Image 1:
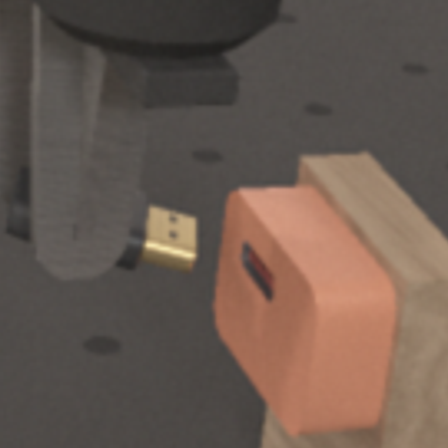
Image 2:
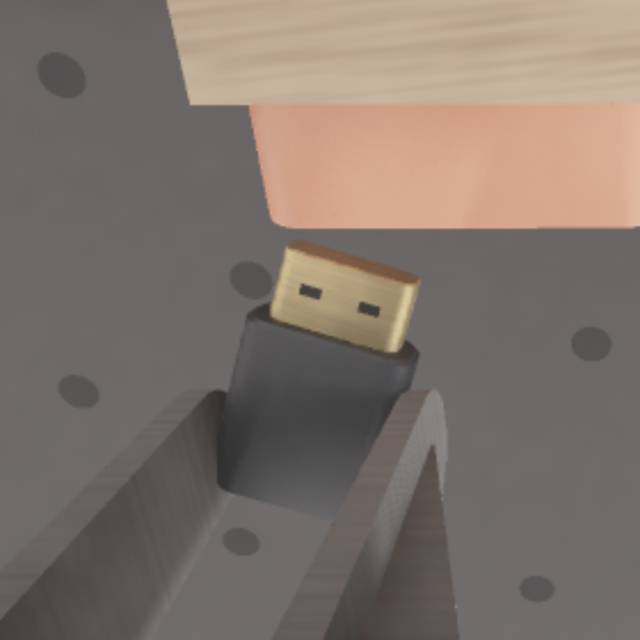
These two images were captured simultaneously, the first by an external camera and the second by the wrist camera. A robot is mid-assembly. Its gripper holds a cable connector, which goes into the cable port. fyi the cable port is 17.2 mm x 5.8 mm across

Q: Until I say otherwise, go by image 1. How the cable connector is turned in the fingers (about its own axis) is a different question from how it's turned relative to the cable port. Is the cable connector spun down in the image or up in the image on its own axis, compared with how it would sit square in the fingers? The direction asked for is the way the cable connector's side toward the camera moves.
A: down
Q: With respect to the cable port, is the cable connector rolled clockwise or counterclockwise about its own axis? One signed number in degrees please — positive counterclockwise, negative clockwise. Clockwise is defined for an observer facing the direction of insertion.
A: 1
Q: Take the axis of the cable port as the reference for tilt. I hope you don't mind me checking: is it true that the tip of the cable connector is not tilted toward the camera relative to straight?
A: No
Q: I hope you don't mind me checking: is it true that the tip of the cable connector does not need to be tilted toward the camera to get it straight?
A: Yes
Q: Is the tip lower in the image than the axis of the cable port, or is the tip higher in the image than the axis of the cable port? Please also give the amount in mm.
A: higher, 5.6 mm
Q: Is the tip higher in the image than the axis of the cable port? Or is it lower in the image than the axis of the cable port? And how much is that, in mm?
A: higher, 5.6 mm
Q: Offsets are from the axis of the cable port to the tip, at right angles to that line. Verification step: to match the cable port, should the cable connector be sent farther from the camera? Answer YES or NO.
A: NO
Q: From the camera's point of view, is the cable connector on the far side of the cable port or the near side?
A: The far side
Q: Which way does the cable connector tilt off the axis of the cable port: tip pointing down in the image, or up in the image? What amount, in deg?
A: down, 19°
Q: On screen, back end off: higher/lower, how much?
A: Higher, 19°
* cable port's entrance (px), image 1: [257, 271]
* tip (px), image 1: [192, 245]
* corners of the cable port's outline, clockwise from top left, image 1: [243, 236], [275, 278], [272, 306], [240, 263]
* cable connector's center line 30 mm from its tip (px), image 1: [33, 203]
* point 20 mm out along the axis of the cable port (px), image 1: [152, 279]
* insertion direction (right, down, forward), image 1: [0.86, -0.04, 0.50]
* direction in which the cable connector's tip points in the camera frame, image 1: [0.92, 0.28, 0.29]
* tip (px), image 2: [355, 261]
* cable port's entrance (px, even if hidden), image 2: [439, 196]
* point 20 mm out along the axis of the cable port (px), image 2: [455, 339]
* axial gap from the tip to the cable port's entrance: 8.7 mm
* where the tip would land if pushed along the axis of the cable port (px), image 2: [344, 197]
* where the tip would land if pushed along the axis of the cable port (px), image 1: [236, 242]
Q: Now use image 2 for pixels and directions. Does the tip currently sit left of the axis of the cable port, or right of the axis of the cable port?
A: left
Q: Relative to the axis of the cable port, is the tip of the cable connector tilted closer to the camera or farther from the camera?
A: farther
